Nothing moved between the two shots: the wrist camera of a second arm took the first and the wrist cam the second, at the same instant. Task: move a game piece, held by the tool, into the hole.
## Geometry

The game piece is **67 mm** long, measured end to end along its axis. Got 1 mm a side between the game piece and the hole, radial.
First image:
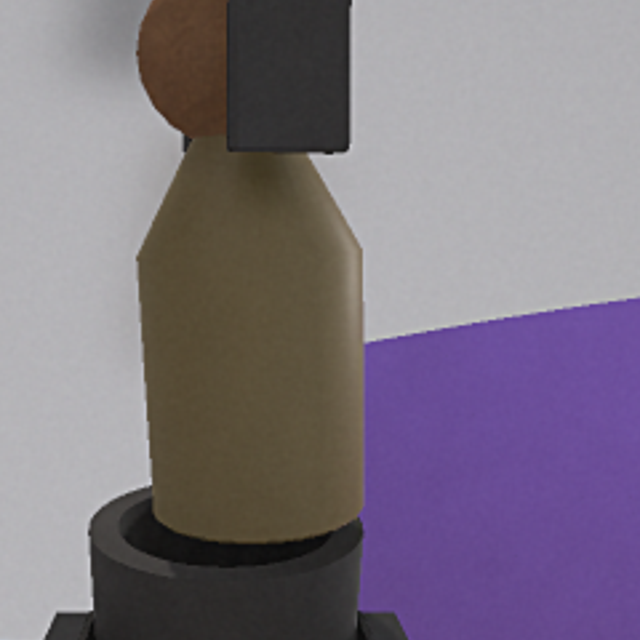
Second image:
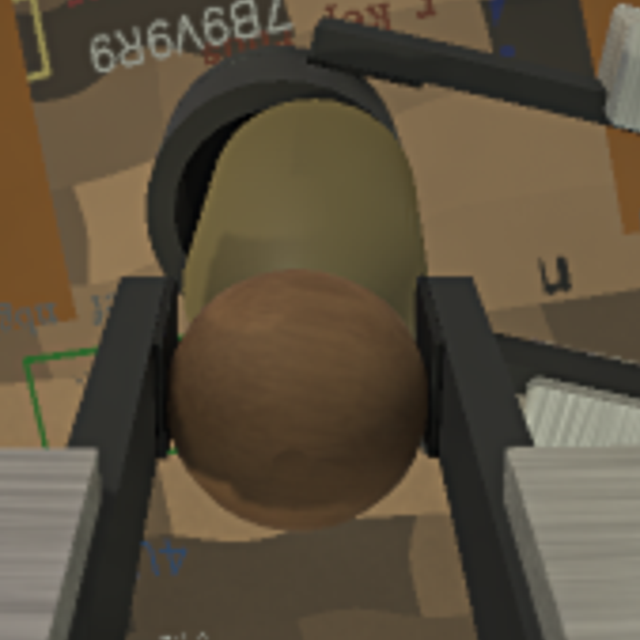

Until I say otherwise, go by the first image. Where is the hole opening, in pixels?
(226, 522)
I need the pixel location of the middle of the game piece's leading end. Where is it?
(258, 507)
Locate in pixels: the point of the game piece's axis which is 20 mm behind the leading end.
(252, 348)
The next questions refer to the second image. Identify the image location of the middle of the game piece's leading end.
(313, 197)
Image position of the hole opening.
(280, 213)
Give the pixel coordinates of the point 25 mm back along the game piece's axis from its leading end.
(307, 271)
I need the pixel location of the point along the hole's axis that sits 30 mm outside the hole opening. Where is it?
(280, 296)
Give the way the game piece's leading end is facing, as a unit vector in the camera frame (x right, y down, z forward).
[0.04, -0.40, 0.92]
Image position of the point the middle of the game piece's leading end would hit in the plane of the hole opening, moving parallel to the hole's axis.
(313, 189)
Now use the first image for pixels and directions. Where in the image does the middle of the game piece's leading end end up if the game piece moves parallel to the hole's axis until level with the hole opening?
(257, 532)
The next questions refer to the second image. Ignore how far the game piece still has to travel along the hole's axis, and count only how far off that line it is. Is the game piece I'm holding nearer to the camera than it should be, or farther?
It's nearer than it should be.
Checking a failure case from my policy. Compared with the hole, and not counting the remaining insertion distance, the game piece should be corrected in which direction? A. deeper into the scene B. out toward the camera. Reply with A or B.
A
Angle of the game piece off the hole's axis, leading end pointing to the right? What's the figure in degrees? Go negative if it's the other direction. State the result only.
2.8
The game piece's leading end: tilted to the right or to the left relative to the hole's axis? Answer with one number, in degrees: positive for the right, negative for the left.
2.8
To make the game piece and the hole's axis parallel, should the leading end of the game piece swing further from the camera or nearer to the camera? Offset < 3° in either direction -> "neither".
neither
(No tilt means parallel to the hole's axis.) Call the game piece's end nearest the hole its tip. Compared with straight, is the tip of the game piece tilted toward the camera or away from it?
The tip is tilted 2.0° toward the camera.
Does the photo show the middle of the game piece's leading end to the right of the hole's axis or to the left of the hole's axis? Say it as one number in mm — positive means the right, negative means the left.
4
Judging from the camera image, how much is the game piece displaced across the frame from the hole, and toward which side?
4 mm toward the right
